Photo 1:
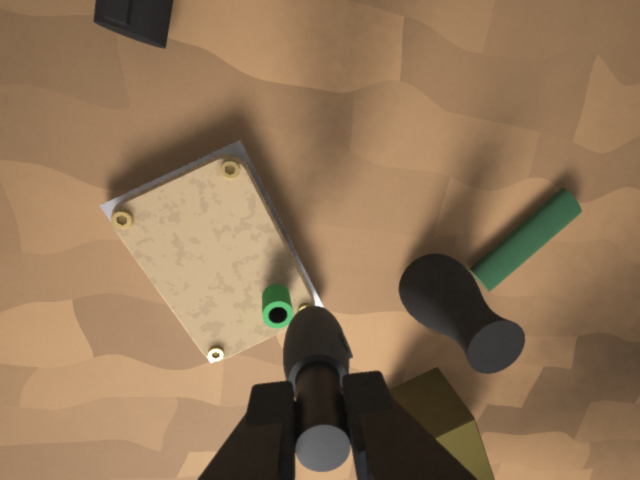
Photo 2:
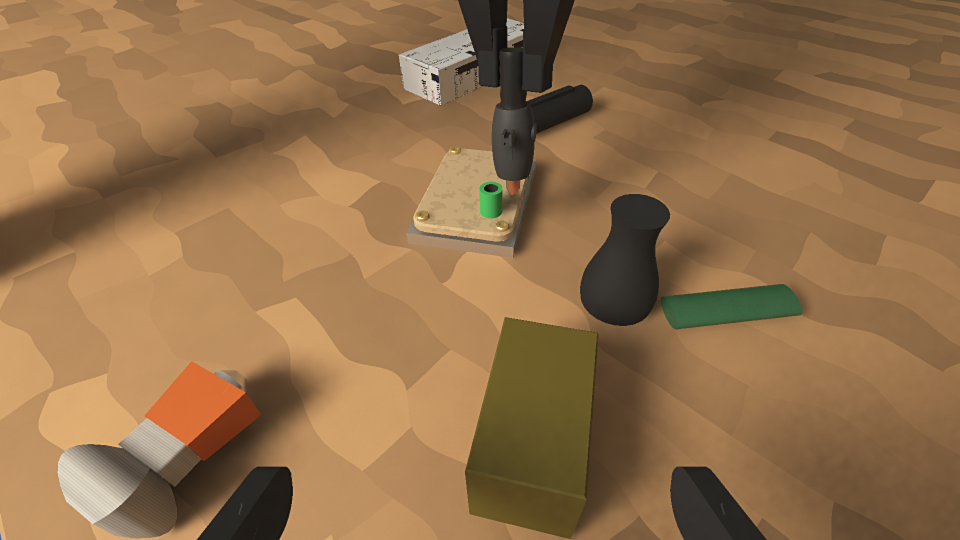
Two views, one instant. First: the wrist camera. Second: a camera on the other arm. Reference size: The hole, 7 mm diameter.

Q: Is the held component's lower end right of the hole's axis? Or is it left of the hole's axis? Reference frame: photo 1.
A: right
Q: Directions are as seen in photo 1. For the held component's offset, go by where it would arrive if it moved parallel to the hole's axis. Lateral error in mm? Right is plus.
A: 12.3 mm
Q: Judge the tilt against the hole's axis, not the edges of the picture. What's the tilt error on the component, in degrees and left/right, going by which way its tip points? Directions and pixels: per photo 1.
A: 6° right
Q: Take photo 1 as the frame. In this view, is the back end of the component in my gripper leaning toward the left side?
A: Yes
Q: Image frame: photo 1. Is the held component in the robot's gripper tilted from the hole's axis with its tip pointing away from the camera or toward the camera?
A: away
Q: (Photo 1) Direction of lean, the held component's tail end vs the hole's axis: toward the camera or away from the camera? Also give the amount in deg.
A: toward, 8°
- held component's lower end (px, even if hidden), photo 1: (312, 314)
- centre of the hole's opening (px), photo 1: (277, 315)
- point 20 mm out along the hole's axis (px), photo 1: (281, 349)
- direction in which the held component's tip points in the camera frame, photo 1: [-0.05, -0.21, 0.98]
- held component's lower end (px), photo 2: (513, 193)
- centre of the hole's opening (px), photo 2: (491, 188)
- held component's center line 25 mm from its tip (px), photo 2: (513, 140)
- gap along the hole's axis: 2.0 mm
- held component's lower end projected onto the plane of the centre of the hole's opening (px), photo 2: (512, 196)
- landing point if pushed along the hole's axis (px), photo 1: (311, 311)
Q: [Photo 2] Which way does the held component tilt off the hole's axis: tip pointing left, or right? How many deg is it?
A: right, 1°
